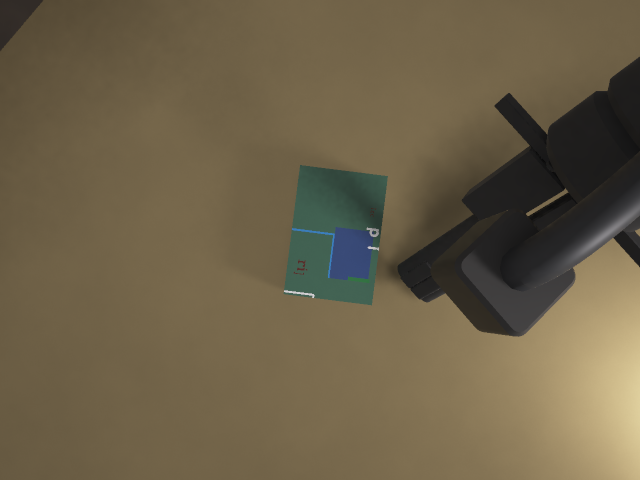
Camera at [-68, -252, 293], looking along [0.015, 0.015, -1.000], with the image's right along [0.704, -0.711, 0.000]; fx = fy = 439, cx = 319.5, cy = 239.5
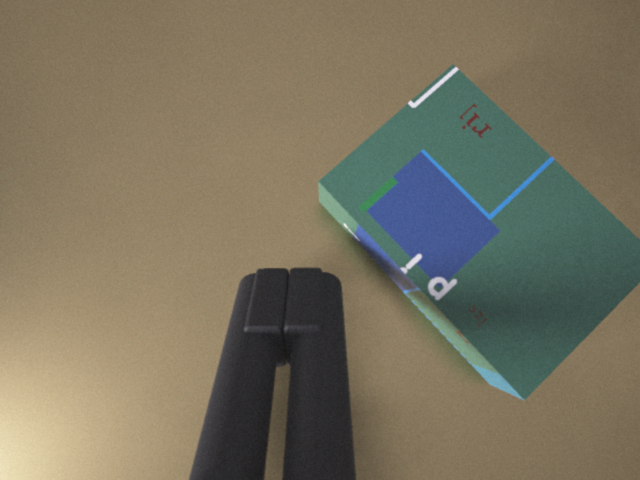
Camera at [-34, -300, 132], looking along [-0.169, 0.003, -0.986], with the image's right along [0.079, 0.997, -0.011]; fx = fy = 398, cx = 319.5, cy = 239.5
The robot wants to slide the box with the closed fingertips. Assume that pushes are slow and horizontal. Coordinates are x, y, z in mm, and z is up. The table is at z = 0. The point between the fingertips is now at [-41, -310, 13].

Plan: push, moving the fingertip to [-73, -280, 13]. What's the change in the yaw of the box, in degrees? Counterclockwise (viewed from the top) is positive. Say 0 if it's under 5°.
-29

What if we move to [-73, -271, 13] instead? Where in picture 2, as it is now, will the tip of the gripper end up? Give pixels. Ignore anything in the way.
[409, 176]

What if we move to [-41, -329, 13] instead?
[227, 291]
